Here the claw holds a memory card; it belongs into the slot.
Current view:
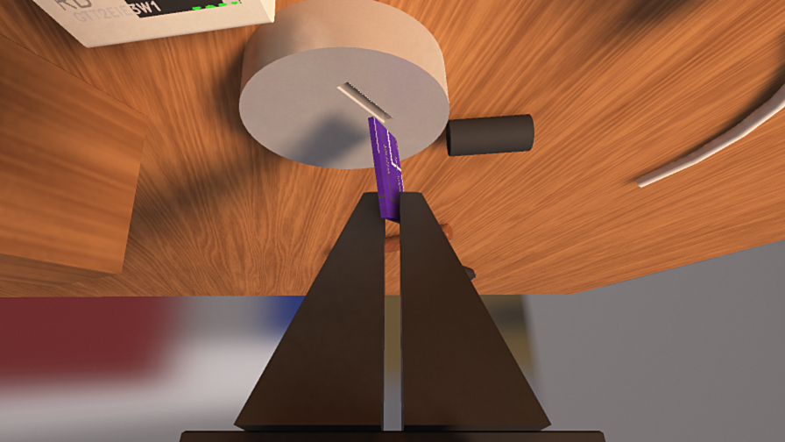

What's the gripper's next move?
Swing the memory card's rear end 5 degrees left and 11 degrees to the near side, pivoting on its leading end. Turn it 16 degrees counterclockwise, as seen from its rear end. Move the memory card 5.1 mm left and 0.6 mm to the near side. Then push it straight in.

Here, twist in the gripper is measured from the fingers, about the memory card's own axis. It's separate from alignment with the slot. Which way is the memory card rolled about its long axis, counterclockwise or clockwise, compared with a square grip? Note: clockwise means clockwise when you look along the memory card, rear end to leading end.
Counterclockwise
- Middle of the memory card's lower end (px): (383, 129)
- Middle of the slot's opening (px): (367, 104)
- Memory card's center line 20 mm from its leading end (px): (391, 186)
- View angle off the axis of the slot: 54 degrees
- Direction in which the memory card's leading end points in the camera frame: [-0.13, -0.98, 0.15]
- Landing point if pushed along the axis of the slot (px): (382, 104)
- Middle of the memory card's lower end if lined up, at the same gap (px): (368, 128)
